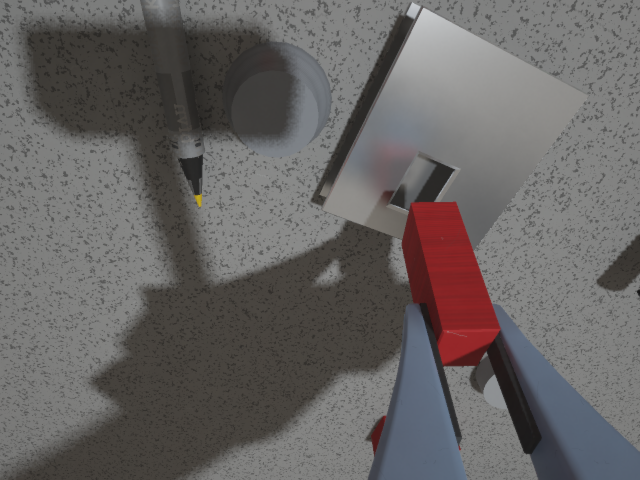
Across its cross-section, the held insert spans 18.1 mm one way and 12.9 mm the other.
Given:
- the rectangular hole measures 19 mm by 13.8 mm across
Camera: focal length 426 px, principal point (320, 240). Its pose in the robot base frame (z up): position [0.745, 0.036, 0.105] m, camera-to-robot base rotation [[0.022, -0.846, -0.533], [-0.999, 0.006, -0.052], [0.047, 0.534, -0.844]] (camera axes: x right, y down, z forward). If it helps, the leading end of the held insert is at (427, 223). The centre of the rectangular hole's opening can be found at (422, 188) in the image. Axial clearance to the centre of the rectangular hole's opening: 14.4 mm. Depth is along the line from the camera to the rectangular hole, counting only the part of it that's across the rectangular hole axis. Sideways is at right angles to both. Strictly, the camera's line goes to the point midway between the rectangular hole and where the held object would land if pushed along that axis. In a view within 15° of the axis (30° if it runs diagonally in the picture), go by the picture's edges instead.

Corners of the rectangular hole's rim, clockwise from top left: (419, 154), (456, 170), (425, 219), (389, 205)
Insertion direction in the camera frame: [-0.05, -0.53, 0.84]
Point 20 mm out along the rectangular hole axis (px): (440, 218)
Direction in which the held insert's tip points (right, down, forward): [-0.03, -0.75, 0.66]
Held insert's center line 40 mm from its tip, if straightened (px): (474, 313)
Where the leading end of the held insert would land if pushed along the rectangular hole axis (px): (415, 201)

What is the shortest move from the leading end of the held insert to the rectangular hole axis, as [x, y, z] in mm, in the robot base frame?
[4.6, -1.6, 0.0]

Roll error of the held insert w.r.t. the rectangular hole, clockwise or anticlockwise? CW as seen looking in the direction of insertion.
Anticlockwise

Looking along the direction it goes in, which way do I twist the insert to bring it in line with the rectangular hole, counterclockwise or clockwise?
Twist it 24° clockwise.

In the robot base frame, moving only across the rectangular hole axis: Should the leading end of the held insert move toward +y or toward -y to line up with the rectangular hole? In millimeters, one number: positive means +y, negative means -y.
-1.6

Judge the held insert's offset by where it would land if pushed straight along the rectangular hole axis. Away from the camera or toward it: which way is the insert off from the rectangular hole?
away

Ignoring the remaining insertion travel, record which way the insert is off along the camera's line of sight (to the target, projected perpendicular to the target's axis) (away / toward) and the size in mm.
Away, 3.0 mm

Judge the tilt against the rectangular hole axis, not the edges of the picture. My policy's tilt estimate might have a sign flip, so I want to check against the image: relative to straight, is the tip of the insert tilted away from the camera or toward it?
The tip is tilted toward the camera.

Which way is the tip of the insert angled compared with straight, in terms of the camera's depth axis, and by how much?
Toward the camera, 13°

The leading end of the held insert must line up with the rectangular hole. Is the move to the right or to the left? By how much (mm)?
Right, 3.9 mm

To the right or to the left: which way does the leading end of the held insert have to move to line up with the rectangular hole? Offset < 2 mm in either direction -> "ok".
Right

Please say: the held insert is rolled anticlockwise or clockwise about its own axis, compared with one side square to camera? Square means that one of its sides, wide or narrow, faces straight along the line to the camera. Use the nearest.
Clockwise

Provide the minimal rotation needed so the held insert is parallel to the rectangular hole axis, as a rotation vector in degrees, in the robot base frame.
[1, 16, 0]

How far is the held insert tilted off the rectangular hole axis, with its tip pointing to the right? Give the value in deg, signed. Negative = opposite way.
9

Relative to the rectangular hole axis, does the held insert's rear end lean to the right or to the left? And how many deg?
Left, 9°
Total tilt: 16°
